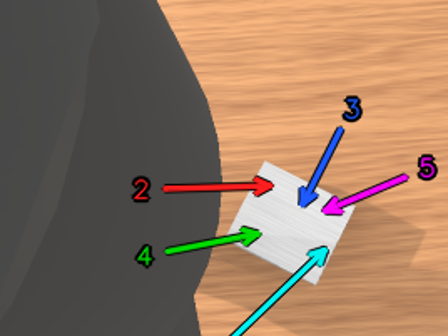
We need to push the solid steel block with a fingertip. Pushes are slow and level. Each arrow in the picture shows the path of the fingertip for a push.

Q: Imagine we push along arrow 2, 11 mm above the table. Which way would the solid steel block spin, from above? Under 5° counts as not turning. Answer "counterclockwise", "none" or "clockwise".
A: clockwise
